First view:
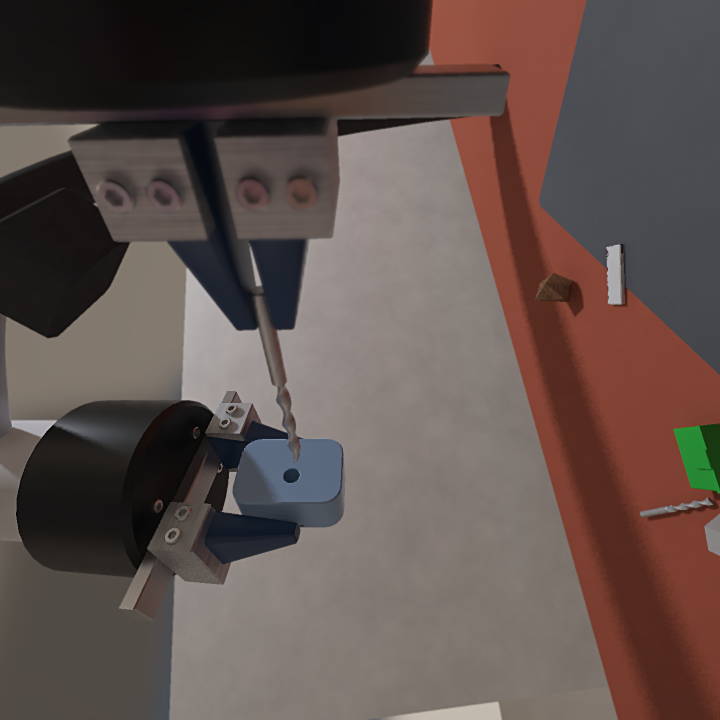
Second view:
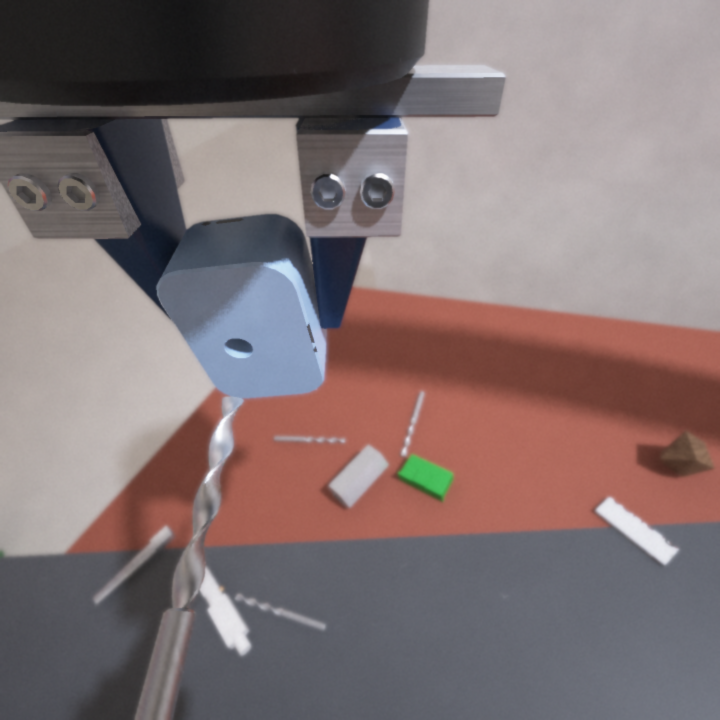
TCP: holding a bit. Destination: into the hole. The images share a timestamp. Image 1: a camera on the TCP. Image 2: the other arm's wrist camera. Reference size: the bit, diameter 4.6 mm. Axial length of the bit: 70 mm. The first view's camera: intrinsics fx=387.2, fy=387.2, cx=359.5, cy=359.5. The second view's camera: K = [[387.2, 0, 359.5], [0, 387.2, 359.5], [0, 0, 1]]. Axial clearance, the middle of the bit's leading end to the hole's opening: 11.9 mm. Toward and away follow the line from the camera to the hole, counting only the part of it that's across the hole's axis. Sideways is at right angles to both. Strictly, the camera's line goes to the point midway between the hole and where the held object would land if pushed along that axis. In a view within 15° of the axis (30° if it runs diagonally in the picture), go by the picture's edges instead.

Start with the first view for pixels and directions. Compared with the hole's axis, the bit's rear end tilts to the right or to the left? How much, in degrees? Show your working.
Leading end at [296, 457]
50 mm back along its center line: [272, 352]
If it were straight, that would be at [272, 352]
The difference has a component of 0.0 px to the left
At about 3.73 px/mm, that's 0.0 / 3.73 = 0.0 mm
Its rear end leans asin(0.0 / 50) = 0° that way
=> 0°

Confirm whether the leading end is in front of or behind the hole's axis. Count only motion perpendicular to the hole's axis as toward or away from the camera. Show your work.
The first view: leading end at [296, 457], hole at [291, 475]
The second view: leading end at [233, 399], hole at [238, 348]
Let g be the gap along the axis, d the offset away from the first view's camera, and s the offset to the right in the first view
s ≈ 3.2 mm
In the first view it looks 5.5 mm out along the axis: 0.55 g + 0.84 d - 0.02 s = 5.5
In the second view it looks 10.9 mm out along the axis: 0.75 g - 0.49 d + 0.44 s = 10.9
Solving: g = 11.9 mm, d = -1.2 mm
=> in front

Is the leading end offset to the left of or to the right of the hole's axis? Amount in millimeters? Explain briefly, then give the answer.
Leading end at [296, 457], hole at [291, 475]
Gap along the axis ≈ 11.9 mm
Pushed straight in, it lands at [300, 475]
Its miss has a component of 8.5 px to the right
Scale that way ≈ 2.7 px/mm
Offset = 8.5 / 2.7 = 3.1 mm
=> 3.1 mm right

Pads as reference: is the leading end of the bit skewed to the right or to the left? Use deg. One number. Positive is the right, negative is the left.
0
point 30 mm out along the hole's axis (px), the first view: [279, 425]
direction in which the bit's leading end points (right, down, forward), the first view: [0.02, 0.74, 0.67]
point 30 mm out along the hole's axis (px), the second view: [206, 471]
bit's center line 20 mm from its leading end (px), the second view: [210, 489]
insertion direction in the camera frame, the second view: [-0.02, -0.75, 0.67]
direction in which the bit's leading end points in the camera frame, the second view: [-0.02, -0.75, 0.67]
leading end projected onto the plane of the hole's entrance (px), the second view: [243, 358]

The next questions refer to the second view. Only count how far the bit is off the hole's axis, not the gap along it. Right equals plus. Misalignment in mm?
1.5 mm

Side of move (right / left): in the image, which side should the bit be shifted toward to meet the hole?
Left
